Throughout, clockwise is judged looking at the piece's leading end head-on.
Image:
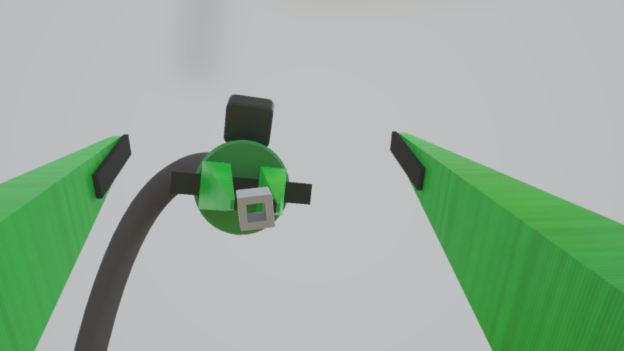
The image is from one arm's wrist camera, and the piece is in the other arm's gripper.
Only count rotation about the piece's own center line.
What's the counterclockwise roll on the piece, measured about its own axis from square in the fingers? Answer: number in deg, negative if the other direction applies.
12

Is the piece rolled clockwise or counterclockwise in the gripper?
Counterclockwise
